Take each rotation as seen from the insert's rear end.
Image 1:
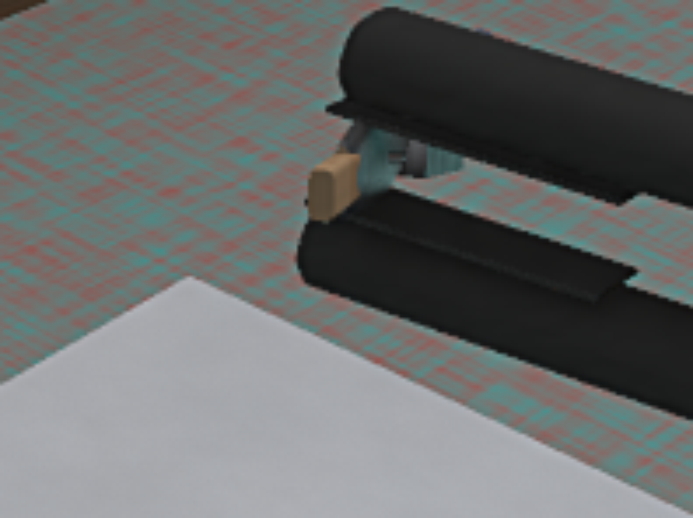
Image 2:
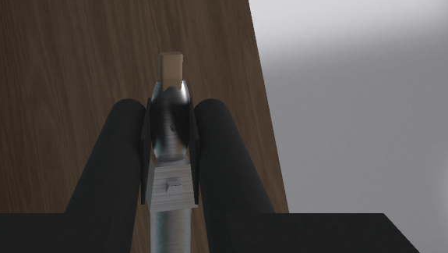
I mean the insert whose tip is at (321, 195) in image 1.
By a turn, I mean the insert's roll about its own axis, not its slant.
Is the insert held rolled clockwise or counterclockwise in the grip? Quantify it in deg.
Clockwise, 11 degrees
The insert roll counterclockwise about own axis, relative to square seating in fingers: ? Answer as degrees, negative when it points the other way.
-11
